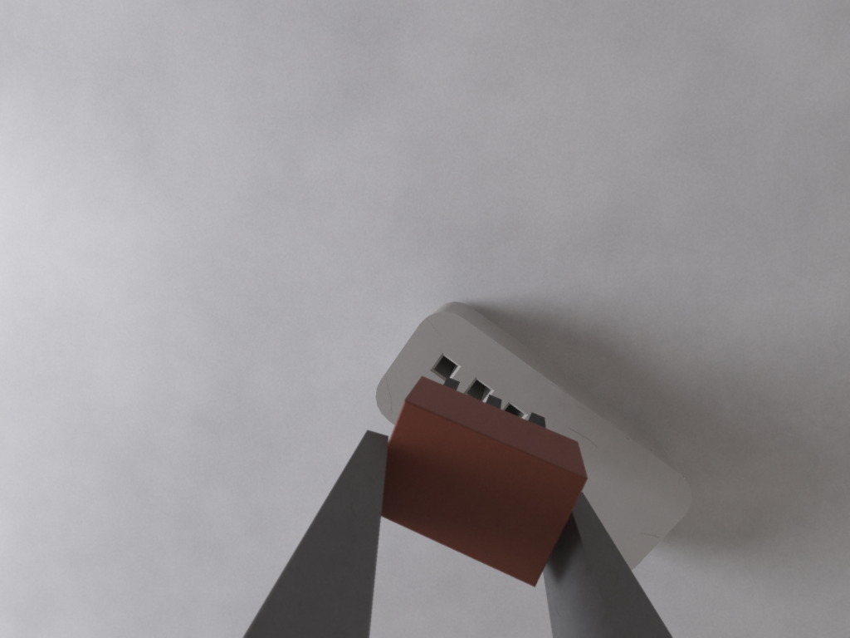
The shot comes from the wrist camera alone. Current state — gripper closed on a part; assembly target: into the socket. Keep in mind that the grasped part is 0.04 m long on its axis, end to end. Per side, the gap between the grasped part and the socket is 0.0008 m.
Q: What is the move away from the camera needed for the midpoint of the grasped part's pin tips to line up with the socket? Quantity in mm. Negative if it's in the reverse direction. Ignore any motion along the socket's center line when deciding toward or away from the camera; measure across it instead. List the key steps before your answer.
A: Leading end at (484, 422), socket at (466, 407)
Gap along the axis ≈ 14.0 mm
Pushed straight in, it lands at (488, 406)
Its miss has a component of 7.5 px towards the camera
Scale that way ≈ 3.22 px/mm
Offset = 7.5 / 3.22 = 2.3 mm
Answer: 2.3
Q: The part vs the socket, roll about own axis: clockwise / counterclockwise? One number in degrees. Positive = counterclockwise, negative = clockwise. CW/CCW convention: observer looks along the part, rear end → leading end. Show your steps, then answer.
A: Across its leading end, its midline runs from (437, 402) to (533, 443)
Matched to the socket, that would run from (443, 392) to (526, 453)
So it's rolled about 14° counterclockwise
Answer: 14
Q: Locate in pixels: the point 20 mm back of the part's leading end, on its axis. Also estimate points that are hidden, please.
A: (478, 452)
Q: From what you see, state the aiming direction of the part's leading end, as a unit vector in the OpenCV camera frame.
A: [0.18, -0.15, 0.97]
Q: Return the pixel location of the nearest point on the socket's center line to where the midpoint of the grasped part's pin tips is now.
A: (461, 424)
